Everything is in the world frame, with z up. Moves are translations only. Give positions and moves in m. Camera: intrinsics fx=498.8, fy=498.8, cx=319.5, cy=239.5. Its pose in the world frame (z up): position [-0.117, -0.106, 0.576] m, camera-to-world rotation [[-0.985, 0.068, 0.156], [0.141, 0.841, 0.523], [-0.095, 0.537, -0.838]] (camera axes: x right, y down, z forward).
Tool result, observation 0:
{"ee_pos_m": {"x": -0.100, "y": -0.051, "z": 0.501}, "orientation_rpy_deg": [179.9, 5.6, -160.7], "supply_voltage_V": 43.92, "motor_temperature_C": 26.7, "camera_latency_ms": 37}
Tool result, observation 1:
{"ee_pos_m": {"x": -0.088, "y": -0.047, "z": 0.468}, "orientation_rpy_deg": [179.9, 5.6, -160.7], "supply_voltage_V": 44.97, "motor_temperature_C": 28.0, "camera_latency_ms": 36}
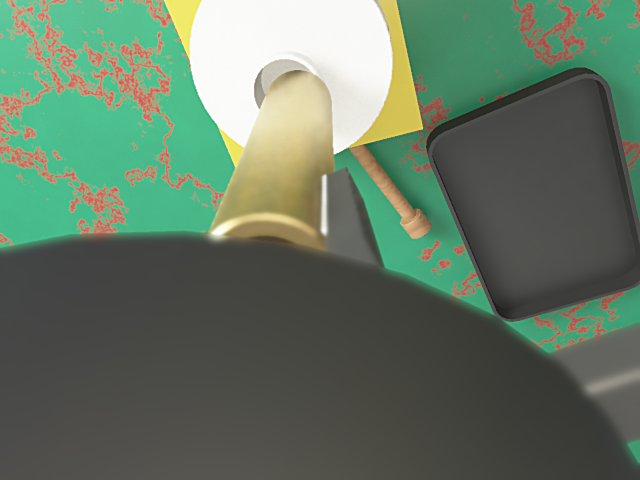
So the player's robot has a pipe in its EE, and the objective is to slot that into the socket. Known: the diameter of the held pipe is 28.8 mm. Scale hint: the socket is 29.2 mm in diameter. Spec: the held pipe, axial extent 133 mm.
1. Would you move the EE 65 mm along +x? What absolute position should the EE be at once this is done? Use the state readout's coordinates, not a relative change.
{"x": -0.023, "y": -0.047, "z": 0.468}
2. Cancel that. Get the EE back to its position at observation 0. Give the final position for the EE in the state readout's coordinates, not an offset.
{"x": -0.100, "y": -0.051, "z": 0.501}
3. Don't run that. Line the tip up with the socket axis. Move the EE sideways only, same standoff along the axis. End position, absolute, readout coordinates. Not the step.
{"x": -0.083, "y": -0.052, "z": 0.468}
